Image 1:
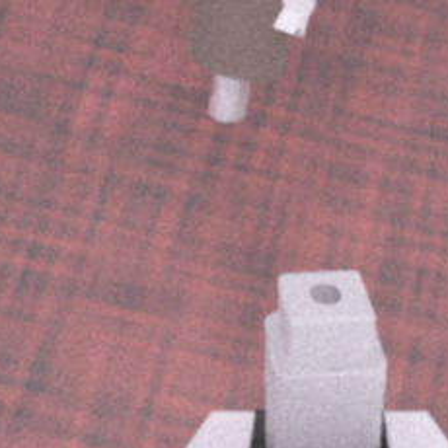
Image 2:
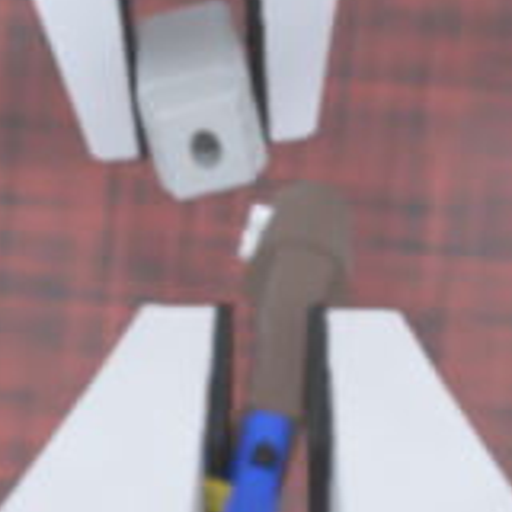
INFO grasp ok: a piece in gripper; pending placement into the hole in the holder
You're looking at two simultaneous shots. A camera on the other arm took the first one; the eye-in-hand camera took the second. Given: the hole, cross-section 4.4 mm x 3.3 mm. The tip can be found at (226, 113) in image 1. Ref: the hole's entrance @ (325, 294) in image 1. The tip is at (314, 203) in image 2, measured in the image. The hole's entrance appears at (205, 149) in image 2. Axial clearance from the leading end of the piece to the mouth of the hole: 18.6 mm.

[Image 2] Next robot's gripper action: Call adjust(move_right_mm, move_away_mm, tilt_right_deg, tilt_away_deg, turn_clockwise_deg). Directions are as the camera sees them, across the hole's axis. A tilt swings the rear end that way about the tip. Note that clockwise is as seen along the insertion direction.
adjust(-9.5, -0.5, 11, 2, -30)

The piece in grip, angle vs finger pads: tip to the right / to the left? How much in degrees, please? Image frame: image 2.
right, 6°

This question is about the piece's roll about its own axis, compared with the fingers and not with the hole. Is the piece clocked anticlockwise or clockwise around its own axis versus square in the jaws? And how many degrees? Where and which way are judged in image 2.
clockwise, 15°
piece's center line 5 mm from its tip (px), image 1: (235, 57)
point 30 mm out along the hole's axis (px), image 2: (221, 269)
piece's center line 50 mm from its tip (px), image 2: (251, 494)
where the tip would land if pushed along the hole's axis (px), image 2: (295, 135)
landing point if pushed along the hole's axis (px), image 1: (233, 294)

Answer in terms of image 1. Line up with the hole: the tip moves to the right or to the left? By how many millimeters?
right, 9.5 mm

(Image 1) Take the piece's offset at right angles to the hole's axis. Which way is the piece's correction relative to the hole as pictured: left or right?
Right
